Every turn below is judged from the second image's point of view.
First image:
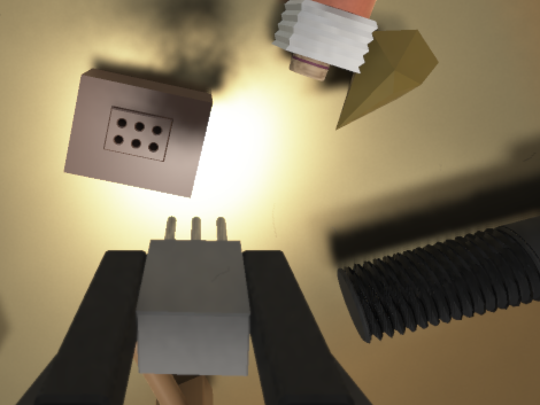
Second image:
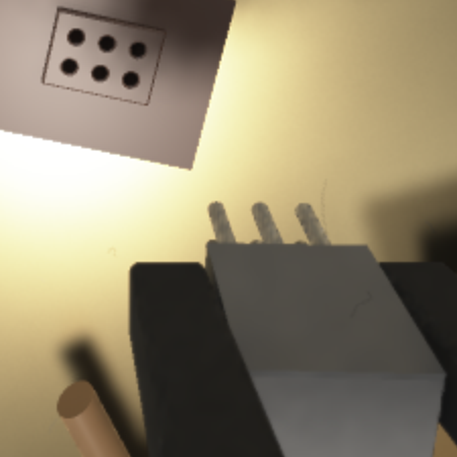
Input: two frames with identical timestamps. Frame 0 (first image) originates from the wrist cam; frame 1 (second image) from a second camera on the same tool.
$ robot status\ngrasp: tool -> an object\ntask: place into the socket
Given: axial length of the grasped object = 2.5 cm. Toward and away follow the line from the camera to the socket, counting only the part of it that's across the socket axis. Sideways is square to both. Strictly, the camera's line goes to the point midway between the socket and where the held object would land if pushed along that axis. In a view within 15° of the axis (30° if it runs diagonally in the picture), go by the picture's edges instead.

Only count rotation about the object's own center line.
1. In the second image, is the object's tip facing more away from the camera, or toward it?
away
